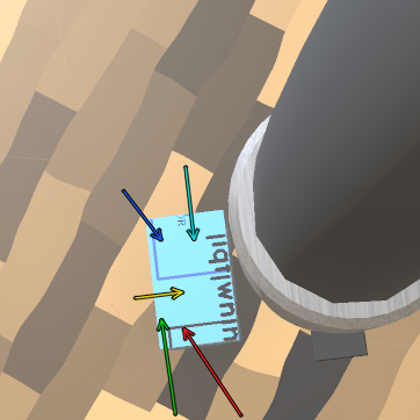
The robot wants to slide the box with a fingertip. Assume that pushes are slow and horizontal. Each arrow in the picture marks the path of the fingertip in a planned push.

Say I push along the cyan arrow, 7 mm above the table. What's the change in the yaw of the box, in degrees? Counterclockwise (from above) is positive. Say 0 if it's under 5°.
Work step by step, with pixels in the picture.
The push goes from [185, 166] to [194, 239].
In the picture, it goes mostly down.
The center of mass is at [196, 284]. Projected to the push's height, it's at [200, 287].
The push's line passes through the center of mass.
Pushing down, through the center of mass, slides it with almost no turn.
Answer: 0
